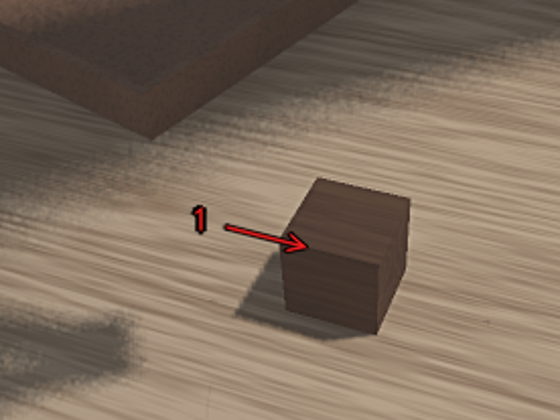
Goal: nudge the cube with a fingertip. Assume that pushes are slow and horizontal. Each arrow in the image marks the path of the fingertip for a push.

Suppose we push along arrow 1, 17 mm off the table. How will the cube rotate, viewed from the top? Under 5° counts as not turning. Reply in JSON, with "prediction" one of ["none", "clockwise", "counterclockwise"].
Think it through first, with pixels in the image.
The push goes from (226, 227) to (304, 246).
In the image, it goes mostly right.
The center of mass is at (346, 255). Projected to the push's height, it's at (346, 242).
The push's line passes below the center of mass.
Pushing right, below the center of mass, turns it counterclockwise.
Answer: {"prediction": "counterclockwise"}
